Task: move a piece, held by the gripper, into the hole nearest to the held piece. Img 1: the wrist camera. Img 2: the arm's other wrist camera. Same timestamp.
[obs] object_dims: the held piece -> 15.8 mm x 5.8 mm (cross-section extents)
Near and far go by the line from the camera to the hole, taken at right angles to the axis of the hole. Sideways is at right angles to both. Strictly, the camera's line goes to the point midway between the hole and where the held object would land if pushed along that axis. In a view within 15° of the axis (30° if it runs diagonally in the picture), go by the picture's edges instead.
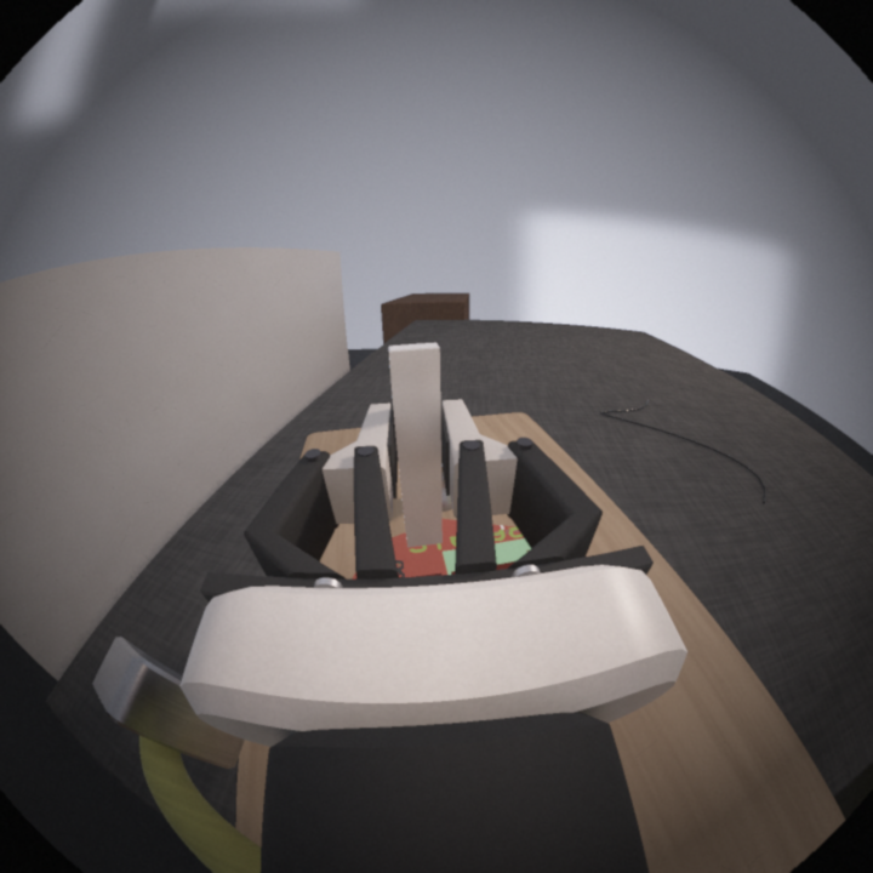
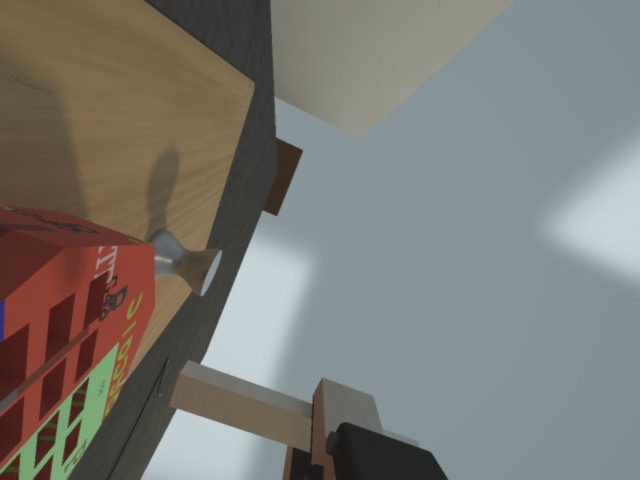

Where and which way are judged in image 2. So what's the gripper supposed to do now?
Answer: Tilt the piece's tail end 3.4° toward the top of the picture and 3.1° to the far side, pivoting on its tip. Move the piece 1 mm toward the top of the picture. Then slide it straight in.
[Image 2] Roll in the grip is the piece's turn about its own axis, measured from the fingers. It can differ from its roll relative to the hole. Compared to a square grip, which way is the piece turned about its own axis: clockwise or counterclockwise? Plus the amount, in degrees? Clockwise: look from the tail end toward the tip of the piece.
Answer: 4.9° counterclockwise
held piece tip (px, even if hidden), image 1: (424, 541)
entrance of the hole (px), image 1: (425, 580)
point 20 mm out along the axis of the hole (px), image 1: (423, 553)
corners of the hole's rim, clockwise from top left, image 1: (407, 577), (441, 573), (443, 583), (409, 588)
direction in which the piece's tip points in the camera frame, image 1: [0.02, 0.85, 0.52]
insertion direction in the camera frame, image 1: [0.03, 0.89, 0.45]
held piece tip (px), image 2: (177, 382)
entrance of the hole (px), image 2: (86, 355)
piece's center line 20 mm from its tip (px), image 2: (234, 402)
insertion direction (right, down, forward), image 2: [-0.91, -0.36, -0.20]
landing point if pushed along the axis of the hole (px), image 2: (85, 357)
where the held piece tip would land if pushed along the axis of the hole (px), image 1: (426, 580)
